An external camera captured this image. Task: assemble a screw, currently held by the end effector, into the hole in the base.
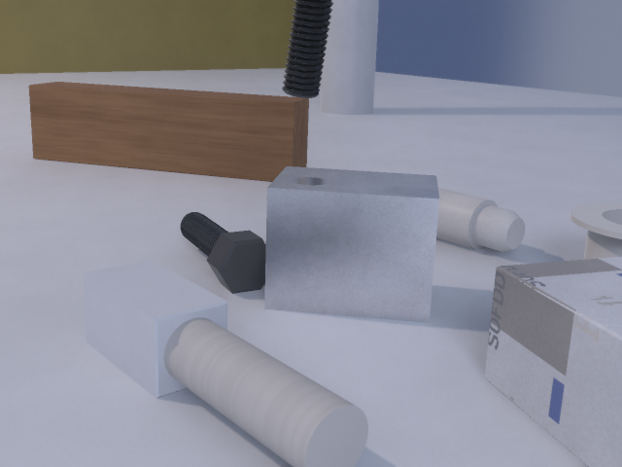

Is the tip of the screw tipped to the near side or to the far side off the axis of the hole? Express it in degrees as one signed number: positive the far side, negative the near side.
12

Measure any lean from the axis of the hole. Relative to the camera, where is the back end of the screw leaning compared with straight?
Toward the camera

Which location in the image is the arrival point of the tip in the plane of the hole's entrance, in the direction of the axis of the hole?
[297, 182]

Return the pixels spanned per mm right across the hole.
3.0

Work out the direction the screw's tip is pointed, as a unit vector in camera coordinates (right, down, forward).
[-0.15, 0.88, 0.45]

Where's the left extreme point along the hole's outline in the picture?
[291, 180]

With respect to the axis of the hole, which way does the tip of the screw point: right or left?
left

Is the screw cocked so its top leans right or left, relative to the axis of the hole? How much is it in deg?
right, 6 deg

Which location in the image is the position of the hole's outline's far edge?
[310, 177]

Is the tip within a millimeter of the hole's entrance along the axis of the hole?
no

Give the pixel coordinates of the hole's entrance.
[310, 181]

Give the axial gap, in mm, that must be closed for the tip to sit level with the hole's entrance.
29 mm

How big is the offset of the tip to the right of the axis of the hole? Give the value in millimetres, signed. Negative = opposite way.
-4

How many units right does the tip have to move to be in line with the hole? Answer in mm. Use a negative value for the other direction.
4

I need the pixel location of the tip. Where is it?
[300, 92]

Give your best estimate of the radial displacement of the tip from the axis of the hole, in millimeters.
5 mm
